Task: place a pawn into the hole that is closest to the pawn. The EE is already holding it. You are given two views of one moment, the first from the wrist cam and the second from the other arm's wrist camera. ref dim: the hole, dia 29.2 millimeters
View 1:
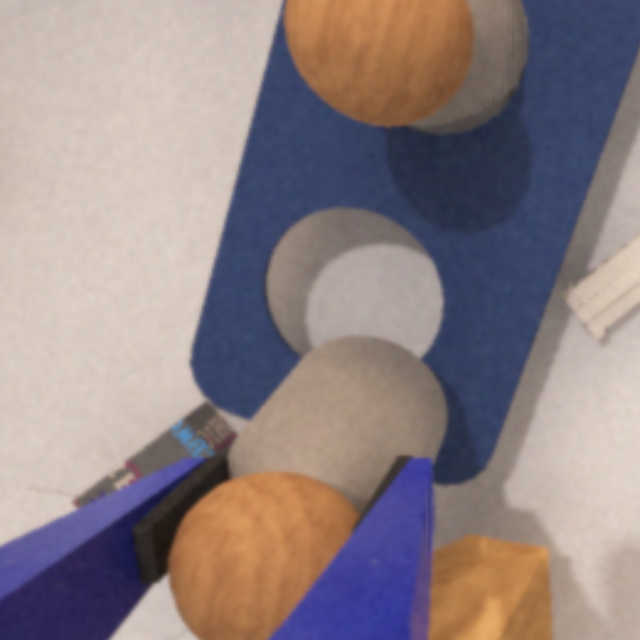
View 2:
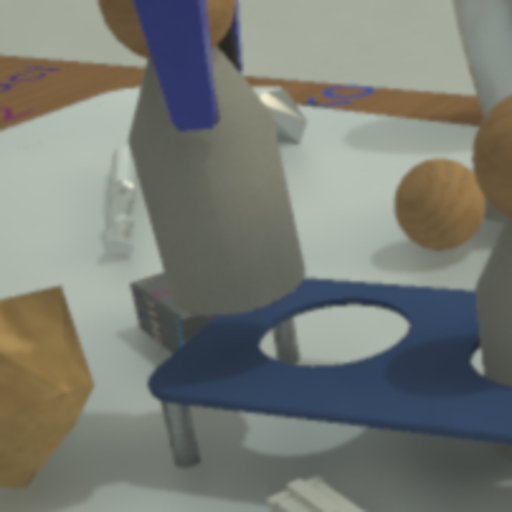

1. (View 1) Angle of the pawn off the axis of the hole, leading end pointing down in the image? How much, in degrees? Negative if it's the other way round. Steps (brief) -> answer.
Leading end at (367, 410)
50 mm back along its center line: (284, 552)
If it were straight, that would be at (270, 532)
The difference has a component of 20.8 px down in the image
At about 7.76 px/mm, that's 20.8 / 7.76 = 2.7 mm
Its tail end leans asin(2.7 / 50) = 3° that way, so its leading end points up in the image
So: -3
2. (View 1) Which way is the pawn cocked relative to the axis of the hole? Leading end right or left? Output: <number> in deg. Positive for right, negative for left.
-1
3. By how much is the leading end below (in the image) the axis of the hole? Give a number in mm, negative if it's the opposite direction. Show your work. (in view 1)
Leading end at (367, 410), hole at (353, 297)
Gap along the axis ≈ 12.4 mm
Pushed straight in, it lands at (384, 389)
Its miss has a component of 92.8 px down in the image
Scale that way ≈ 5.86 px/mm
Offset = 92.8 / 5.86 = 15.8 mm
So: 15.8
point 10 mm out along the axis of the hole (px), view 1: (338, 309)
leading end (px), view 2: (239, 285)
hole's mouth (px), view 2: (334, 330)
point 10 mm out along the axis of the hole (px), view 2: (327, 282)
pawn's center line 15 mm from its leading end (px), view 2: (220, 210)
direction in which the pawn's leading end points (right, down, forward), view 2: [0.14, 0.86, 0.49]
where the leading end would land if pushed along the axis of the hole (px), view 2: (250, 345)
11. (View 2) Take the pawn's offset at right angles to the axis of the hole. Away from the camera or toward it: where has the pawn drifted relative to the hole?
Toward it
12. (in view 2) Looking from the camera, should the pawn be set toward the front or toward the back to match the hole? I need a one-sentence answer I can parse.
It should be set toward the back.
